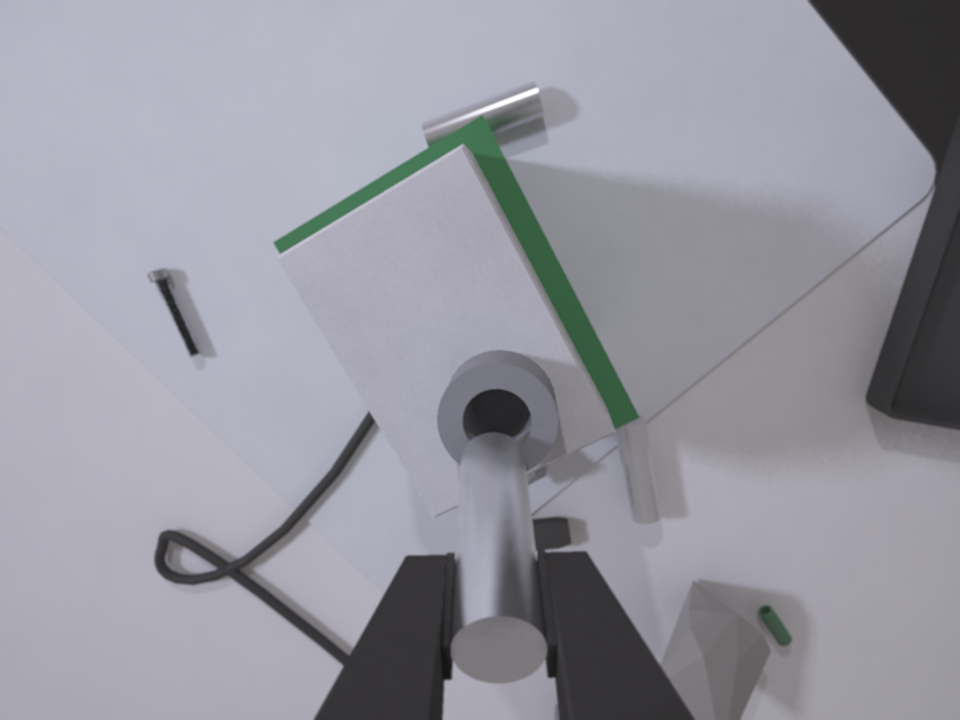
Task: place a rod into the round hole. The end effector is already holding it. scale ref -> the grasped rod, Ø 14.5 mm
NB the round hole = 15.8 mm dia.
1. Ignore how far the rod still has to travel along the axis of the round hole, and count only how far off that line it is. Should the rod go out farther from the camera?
No

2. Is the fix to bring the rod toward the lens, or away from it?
Toward the lens, 8 mm.

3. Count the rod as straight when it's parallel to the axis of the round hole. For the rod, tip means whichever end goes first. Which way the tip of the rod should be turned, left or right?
It should be turned to the right.

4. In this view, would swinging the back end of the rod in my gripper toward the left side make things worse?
No

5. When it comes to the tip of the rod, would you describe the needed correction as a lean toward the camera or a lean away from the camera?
Away

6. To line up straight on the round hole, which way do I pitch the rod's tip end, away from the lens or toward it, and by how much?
Away from the lens, 10°

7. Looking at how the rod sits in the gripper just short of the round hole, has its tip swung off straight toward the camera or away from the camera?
Its tip has swung 10° toward the camera.
